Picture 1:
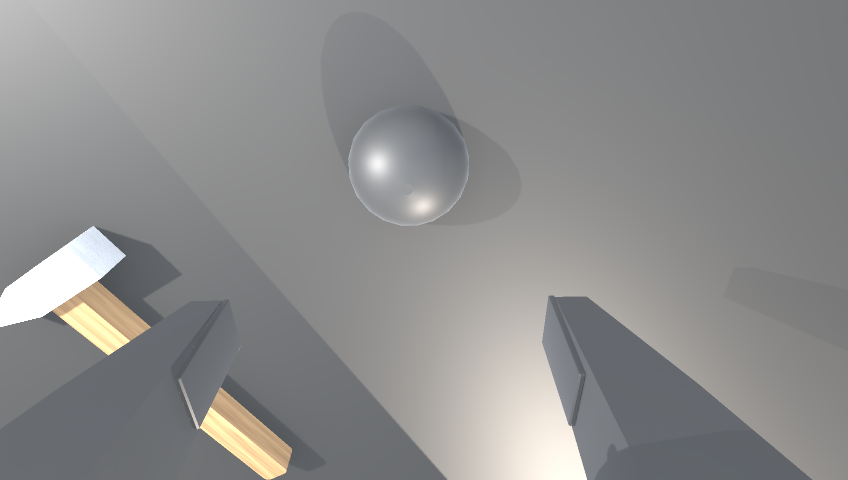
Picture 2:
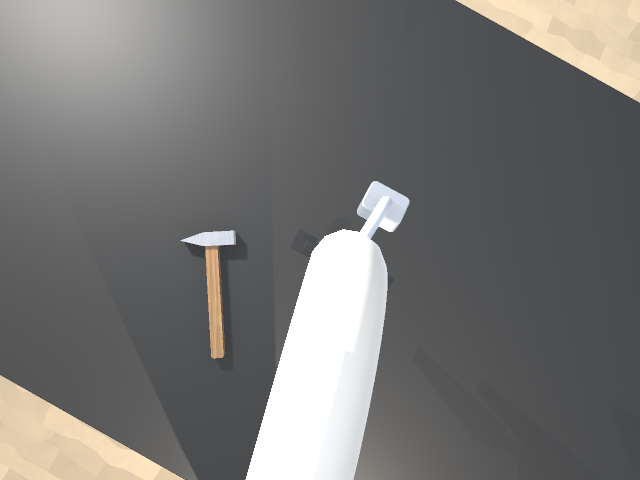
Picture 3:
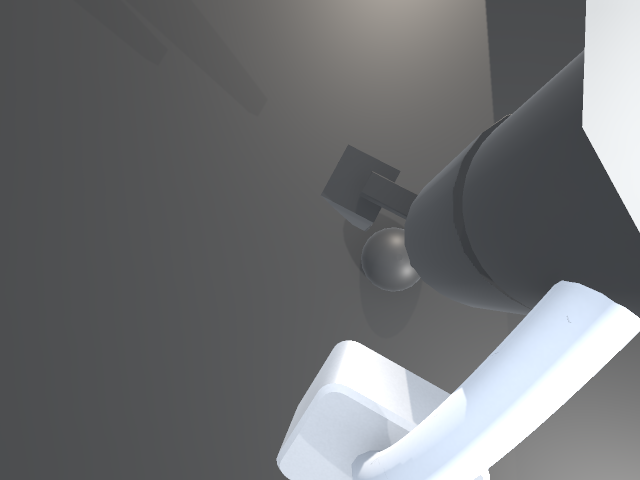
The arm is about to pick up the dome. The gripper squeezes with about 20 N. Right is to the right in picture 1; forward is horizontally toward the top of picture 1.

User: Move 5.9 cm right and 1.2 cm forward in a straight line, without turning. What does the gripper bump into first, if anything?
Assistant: Nothing
